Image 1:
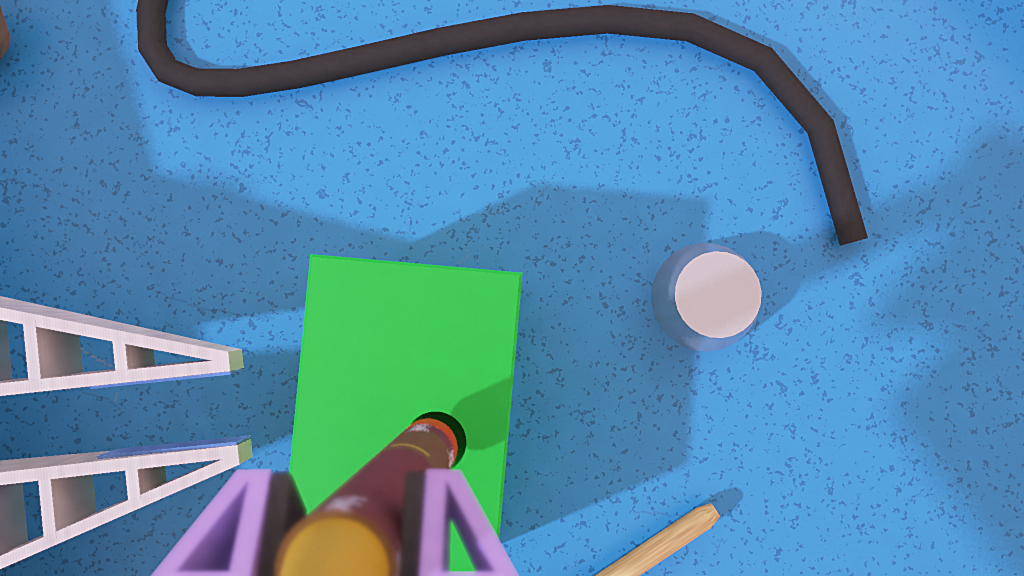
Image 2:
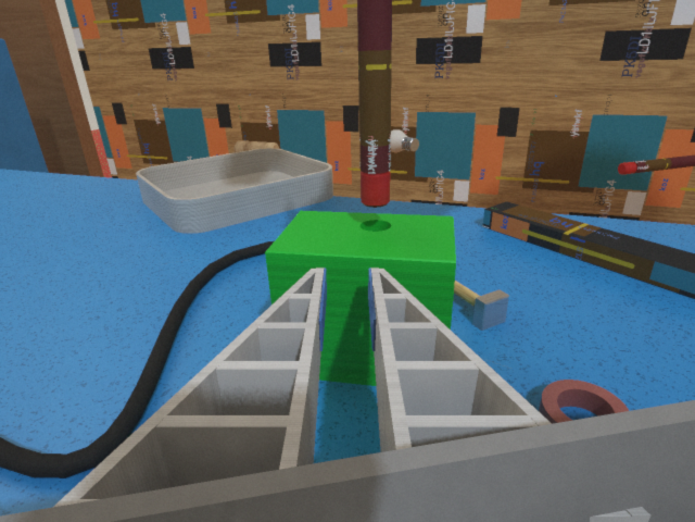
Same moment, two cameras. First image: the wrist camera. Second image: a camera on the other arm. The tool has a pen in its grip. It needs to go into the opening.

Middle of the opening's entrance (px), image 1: (435, 442)
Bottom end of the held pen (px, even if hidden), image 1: (428, 447)
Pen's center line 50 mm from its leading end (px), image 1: (397, 489)
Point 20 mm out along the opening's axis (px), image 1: (426, 454)
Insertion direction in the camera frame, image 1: [0.00, 0.04, 1.00]
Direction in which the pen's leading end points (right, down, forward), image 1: [0.00, 0.04, 1.00]
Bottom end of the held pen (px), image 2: (375, 203)
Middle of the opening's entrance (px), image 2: (375, 225)
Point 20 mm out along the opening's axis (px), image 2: (375, 170)
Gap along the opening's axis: 0.0085 m
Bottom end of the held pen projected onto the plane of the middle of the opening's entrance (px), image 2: (375, 226)
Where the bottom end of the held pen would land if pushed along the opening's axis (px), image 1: (432, 442)
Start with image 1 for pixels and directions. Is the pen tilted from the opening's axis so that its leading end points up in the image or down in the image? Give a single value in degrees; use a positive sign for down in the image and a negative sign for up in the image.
0
